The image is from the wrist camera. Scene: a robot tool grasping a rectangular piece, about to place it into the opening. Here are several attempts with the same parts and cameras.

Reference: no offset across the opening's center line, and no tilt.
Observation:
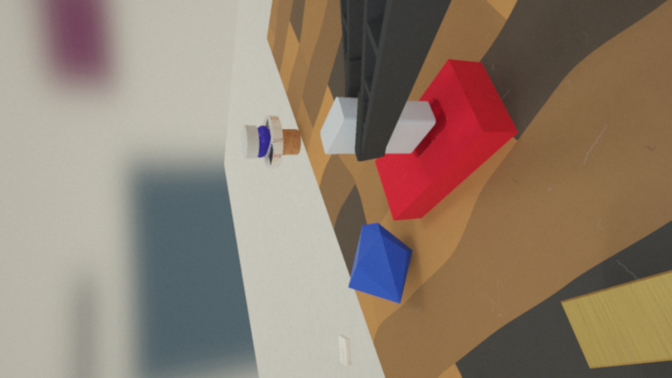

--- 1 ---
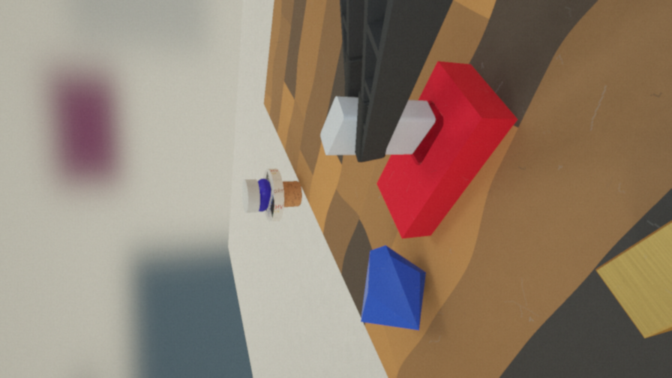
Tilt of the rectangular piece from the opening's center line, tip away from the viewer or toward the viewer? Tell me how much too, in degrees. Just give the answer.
0°
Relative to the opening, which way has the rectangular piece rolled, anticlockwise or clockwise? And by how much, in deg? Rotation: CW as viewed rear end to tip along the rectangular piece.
clockwise, 8°
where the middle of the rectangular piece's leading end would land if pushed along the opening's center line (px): [421, 128]
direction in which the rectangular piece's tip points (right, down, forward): [0.92, -0.04, 0.38]
